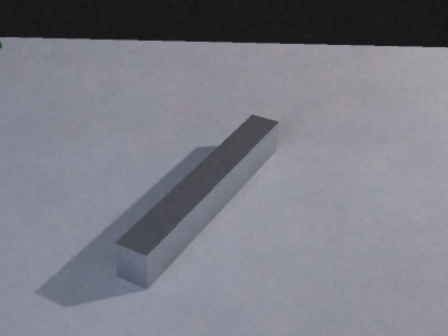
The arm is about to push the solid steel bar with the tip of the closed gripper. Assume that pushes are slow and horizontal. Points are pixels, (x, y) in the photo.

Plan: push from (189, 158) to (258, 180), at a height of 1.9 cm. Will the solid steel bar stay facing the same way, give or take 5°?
No.
